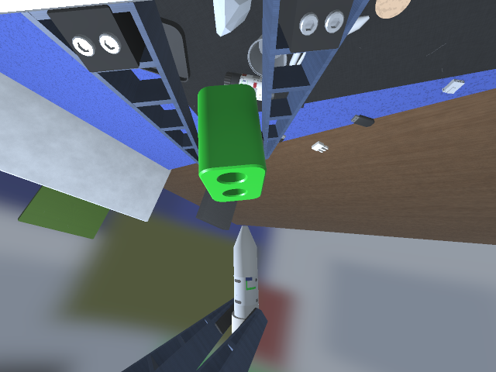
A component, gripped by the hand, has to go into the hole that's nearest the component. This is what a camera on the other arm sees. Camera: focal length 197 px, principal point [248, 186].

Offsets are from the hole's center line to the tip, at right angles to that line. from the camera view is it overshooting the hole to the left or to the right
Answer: to the right
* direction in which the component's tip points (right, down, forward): [-0.03, -0.98, 0.22]
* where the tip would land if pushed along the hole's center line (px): [241, 193]
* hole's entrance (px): [235, 193]
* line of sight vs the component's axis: 89°

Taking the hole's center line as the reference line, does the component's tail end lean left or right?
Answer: left

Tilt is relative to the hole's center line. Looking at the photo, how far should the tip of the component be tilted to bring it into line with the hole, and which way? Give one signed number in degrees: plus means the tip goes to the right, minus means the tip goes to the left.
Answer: -4°

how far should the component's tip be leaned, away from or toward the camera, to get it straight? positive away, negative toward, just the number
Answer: +7°

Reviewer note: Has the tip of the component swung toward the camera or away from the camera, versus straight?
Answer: The tip has swung 7° toward the camera.
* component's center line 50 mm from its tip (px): [246, 315]
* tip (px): [244, 225]
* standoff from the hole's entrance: 21.1 mm
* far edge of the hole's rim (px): [235, 196]
